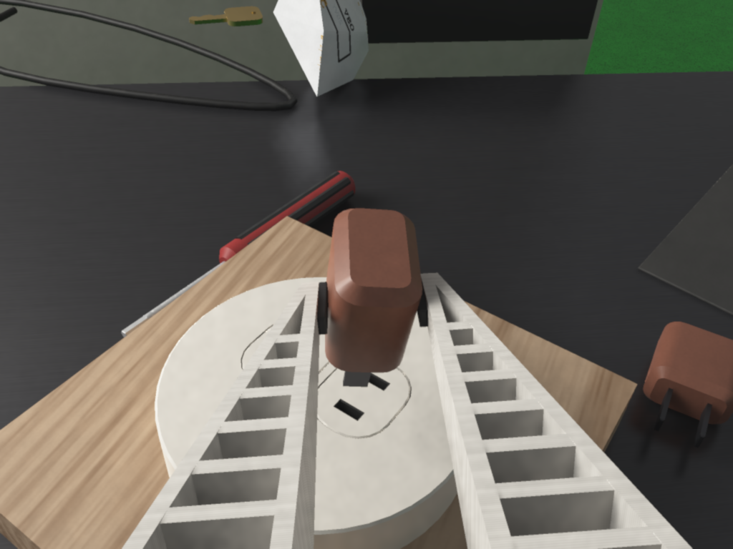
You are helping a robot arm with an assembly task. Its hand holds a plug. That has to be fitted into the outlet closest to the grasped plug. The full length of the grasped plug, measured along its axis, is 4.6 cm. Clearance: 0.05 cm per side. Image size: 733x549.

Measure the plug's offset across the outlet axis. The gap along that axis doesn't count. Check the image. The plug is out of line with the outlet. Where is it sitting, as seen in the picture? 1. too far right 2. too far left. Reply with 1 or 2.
2

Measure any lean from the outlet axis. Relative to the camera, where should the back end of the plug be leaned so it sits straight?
Away from the camera

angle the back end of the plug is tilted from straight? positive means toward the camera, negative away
+7°

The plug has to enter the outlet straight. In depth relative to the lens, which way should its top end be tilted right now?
Away from the lens

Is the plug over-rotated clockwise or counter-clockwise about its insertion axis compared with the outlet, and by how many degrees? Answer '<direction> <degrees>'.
counter-clockwise 38

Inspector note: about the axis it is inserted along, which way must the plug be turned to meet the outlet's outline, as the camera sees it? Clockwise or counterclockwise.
clockwise

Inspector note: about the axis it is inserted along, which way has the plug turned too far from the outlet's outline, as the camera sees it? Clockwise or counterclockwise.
counterclockwise

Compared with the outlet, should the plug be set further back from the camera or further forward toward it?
Further back

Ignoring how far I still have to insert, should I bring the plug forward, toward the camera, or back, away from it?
I should bring it back.

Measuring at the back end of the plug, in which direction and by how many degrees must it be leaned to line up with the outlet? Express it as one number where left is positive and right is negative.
+5°
